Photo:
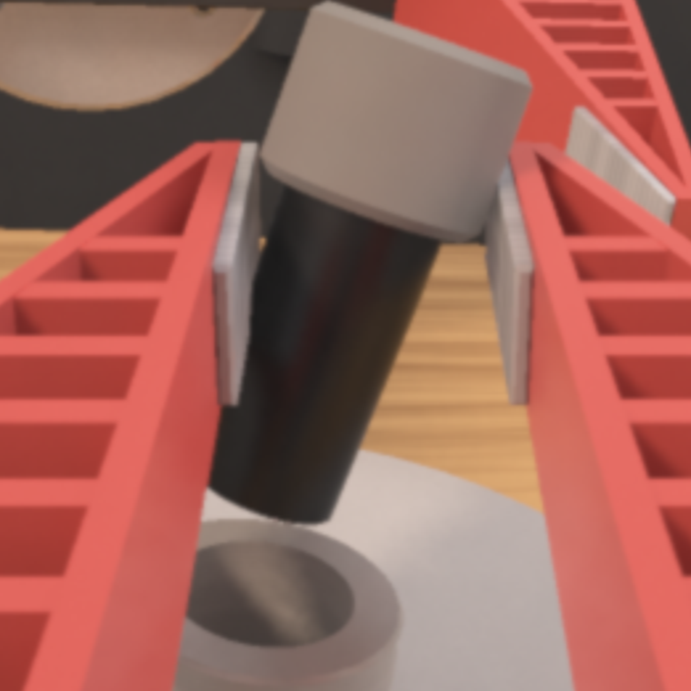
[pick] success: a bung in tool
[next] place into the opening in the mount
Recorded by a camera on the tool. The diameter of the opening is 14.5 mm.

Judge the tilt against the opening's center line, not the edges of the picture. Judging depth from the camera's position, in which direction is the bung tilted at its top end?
Away from the camera's position
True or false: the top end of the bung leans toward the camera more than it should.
False
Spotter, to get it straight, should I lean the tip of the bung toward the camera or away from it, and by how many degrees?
Away from the camera, 10°
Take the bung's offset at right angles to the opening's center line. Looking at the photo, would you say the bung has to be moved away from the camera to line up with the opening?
No
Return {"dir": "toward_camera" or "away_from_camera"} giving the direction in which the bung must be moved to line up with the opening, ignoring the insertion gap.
{"dir": "toward_camera"}
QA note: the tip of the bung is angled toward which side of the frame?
Left
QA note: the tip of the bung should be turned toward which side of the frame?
Right
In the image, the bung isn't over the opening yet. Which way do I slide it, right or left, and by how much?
Right, 1 mm
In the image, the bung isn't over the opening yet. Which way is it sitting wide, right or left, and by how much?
Left, 1 mm
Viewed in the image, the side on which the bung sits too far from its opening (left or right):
Left
